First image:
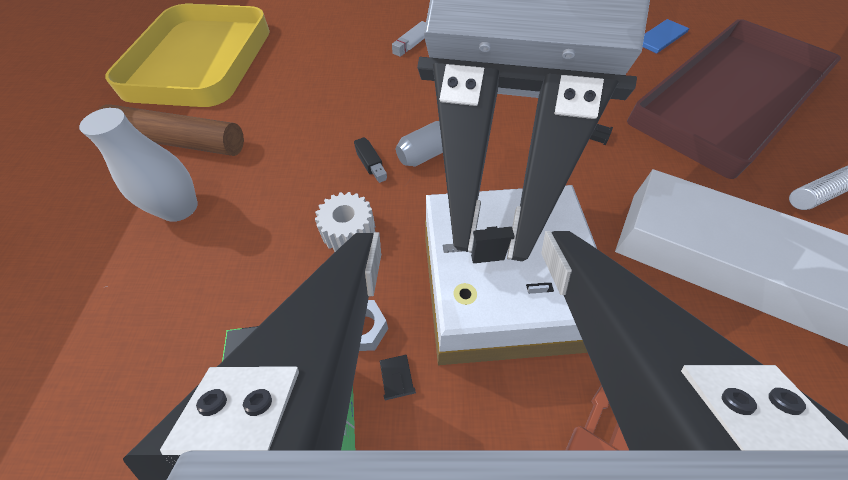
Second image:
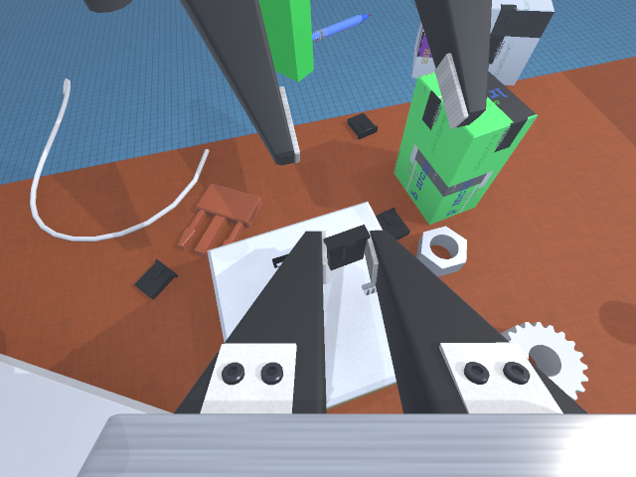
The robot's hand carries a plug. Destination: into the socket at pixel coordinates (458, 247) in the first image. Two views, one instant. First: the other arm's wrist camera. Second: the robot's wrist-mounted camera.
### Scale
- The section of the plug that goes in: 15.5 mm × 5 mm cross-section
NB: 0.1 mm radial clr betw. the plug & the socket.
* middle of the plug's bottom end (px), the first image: (487, 257)
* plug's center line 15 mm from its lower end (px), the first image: (492, 240)
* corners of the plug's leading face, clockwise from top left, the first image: (470, 255), (502, 251), (504, 260), (472, 264)
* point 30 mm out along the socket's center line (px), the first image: (462, 211)
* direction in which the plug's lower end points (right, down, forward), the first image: [0.01, 0.54, 0.84]
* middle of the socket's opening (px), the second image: (379, 285)
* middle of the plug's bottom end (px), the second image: (344, 260)
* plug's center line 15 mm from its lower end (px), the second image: (346, 243)
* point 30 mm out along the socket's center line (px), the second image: (390, 255)
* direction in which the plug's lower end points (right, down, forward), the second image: [0.06, 0.47, 0.88]
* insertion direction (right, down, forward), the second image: [0.06, 0.47, 0.88]
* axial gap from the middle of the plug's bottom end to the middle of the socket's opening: 9.2 mm
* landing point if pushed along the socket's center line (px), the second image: (344, 268)
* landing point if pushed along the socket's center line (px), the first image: (485, 267)

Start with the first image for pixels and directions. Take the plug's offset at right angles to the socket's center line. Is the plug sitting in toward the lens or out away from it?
in

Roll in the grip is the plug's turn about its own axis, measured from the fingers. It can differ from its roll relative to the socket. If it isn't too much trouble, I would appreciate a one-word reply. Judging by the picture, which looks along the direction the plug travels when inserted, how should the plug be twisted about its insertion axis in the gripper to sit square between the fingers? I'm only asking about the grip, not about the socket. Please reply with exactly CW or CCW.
CW

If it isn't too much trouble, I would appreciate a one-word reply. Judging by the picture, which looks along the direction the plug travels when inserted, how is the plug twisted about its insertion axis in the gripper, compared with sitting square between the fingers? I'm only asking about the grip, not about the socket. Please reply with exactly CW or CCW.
CCW

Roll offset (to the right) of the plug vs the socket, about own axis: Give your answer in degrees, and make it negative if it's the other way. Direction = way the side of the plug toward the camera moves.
2
